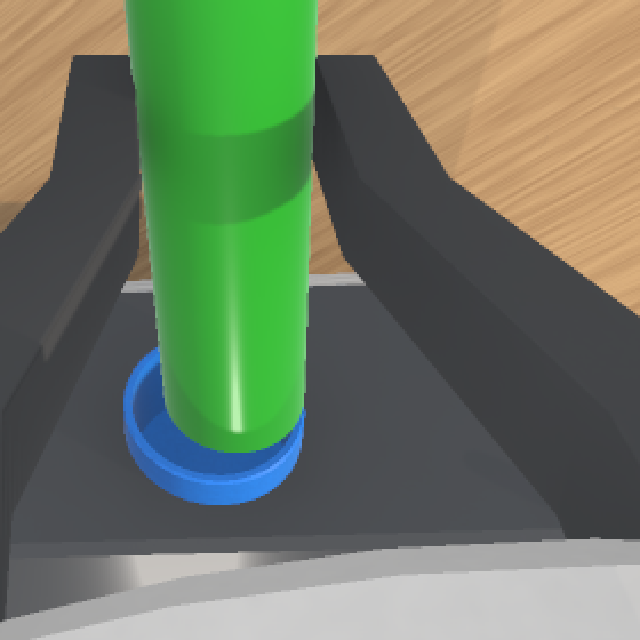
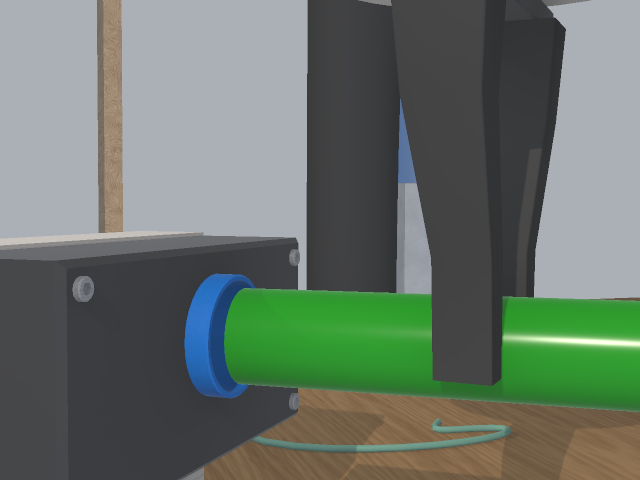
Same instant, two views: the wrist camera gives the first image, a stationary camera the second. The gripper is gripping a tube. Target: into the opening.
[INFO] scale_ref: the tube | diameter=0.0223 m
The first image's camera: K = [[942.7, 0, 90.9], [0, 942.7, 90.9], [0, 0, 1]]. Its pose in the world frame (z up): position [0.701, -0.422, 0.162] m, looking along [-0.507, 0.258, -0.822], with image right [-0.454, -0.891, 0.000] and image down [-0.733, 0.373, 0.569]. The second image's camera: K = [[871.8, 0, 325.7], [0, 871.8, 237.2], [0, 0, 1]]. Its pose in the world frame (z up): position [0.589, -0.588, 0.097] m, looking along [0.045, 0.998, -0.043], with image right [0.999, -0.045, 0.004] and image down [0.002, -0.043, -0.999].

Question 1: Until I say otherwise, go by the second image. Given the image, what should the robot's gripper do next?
Swing the tube's rear end 3° closer to the camera, pivoting on its tip. Move the tube 3.1 mm farther from the camera. Then push it straight in.
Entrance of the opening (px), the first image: x=213, y=401
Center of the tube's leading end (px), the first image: x=233, y=391
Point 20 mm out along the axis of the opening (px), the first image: x=216, y=317
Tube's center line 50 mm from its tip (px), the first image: x=224, y=148
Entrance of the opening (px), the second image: x=237, y=336
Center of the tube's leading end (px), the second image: x=244, y=335
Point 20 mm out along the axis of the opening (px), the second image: x=315, y=341
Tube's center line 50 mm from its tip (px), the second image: x=458, y=346
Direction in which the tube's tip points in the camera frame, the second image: [-0.95, -0.01, 0.31]
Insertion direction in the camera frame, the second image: [-0.93, -0.02, 0.37]
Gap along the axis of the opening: 3.4 mm
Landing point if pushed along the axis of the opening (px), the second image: x=231, y=335
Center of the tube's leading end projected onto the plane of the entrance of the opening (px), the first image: x=232, y=404
